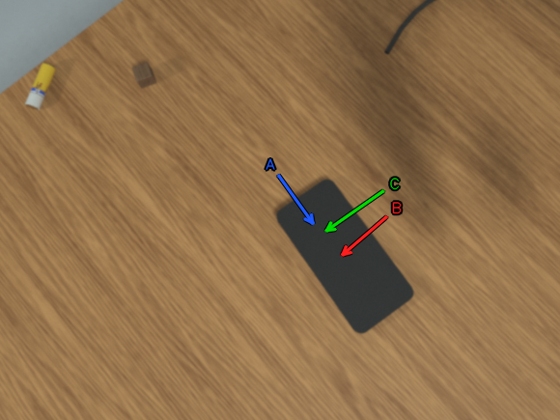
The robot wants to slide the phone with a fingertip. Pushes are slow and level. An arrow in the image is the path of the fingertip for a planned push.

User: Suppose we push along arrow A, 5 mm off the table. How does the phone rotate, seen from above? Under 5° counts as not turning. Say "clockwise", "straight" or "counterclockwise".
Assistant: straight
